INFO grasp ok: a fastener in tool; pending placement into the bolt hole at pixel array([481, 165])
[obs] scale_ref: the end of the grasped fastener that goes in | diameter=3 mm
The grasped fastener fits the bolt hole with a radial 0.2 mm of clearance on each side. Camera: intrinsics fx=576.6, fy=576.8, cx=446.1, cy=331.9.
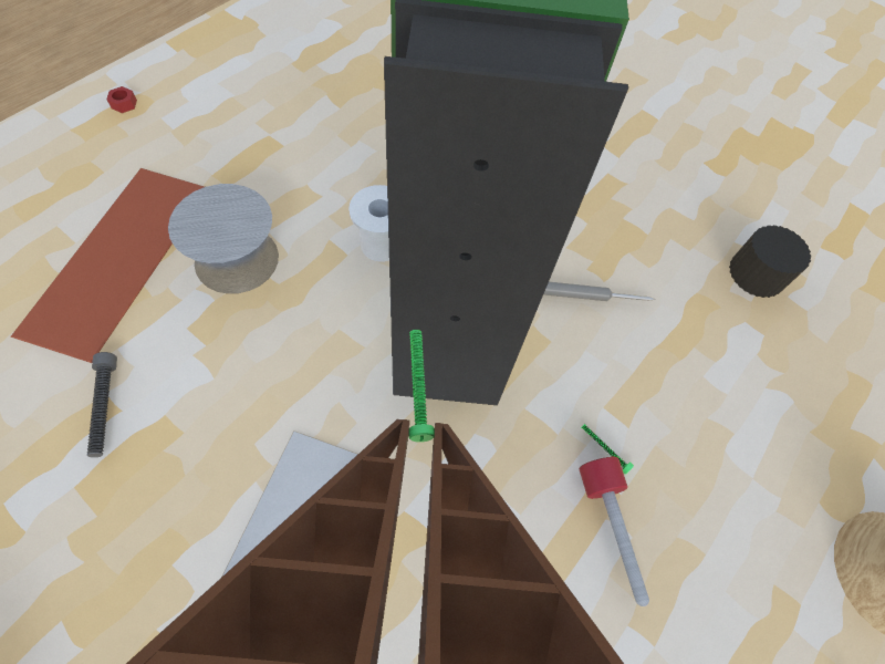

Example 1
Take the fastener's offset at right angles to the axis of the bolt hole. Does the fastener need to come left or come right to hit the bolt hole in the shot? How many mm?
Right, 11 mm
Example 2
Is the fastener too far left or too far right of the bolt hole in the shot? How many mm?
Left, 11 mm
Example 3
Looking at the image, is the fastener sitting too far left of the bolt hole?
Yes
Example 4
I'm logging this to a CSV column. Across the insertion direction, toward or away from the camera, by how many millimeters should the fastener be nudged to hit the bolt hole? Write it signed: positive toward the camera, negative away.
35
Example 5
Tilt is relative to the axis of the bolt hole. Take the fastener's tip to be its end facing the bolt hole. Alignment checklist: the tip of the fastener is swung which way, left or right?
left
